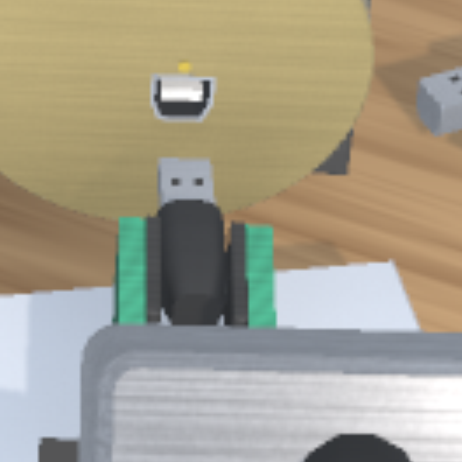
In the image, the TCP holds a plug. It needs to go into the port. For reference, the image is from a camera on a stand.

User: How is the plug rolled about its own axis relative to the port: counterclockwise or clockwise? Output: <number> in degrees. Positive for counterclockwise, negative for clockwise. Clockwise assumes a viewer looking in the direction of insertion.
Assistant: 0
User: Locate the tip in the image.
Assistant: (182, 174)
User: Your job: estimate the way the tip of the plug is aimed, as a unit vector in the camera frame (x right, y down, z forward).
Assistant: [0.04, -0.58, 0.81]
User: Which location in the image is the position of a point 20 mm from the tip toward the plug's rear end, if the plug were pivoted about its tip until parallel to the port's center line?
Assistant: (186, 263)
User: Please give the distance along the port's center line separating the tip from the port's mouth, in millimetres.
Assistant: 10
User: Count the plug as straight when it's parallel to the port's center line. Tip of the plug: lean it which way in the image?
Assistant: Right
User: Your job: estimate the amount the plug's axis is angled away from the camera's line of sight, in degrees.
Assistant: 42
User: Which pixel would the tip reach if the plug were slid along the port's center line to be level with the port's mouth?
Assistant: (180, 132)
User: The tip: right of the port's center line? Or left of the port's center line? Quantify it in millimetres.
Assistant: 0 mm
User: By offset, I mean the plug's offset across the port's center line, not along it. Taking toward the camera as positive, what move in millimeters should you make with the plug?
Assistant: 7 mm
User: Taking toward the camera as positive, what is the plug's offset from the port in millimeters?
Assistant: -7 mm
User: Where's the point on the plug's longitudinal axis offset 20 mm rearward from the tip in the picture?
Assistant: (191, 263)
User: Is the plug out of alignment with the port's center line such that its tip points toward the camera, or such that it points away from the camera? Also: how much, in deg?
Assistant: 0 deg
